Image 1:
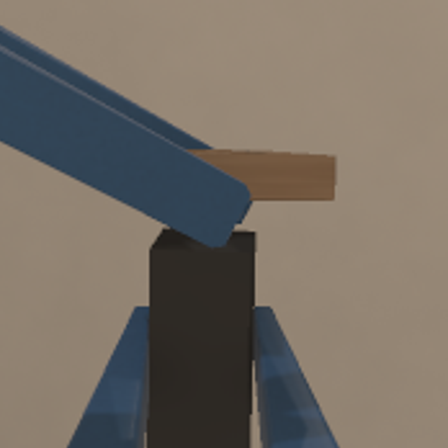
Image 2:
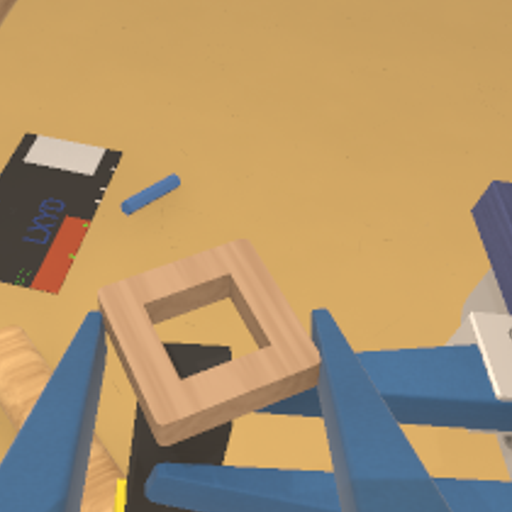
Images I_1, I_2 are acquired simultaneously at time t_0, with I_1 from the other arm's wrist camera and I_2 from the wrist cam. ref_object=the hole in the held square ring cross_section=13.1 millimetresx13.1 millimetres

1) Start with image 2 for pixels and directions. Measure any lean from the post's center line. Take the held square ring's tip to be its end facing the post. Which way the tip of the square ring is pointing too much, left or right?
It points too much to the right.

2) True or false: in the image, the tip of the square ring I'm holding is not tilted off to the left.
True

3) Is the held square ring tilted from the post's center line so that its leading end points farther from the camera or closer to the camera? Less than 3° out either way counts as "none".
none

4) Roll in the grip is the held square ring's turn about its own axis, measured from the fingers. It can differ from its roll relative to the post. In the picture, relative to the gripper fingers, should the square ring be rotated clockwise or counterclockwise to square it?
It should be rotated clockwise.

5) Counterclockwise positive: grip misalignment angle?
+24°

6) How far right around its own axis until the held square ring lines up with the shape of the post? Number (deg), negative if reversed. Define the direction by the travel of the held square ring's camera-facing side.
-24

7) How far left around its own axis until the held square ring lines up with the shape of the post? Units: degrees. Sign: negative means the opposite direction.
24

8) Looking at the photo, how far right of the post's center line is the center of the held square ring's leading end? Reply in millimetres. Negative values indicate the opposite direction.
2

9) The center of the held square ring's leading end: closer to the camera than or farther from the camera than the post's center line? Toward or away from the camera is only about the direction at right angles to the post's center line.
farther
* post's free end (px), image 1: (204, 239)
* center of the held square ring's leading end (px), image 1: (214, 194)
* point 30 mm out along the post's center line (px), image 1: (209, 7)
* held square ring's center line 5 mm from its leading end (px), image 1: (215, 154)
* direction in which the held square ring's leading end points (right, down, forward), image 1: [-0.03, 1.00, -0.03]
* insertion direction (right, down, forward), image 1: [-0.02, 1.00, 0.10]
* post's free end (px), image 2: (187, 380)
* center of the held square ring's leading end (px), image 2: (206, 347)
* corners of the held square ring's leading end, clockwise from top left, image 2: (97, 313), (246, 260), (322, 384), (160, 450)
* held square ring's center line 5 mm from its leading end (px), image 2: (206, 326)
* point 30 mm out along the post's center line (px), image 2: (213, 243)
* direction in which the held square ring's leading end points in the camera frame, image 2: [0.02, 0.73, 0.68]
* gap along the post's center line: 6 mm
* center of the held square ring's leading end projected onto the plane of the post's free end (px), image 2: (201, 373)
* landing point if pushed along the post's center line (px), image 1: (213, 243)

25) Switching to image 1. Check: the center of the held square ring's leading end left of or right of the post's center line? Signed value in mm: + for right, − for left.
1

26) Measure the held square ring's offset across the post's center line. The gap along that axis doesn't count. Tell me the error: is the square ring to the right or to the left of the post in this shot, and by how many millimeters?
To the right, 1 millimeter
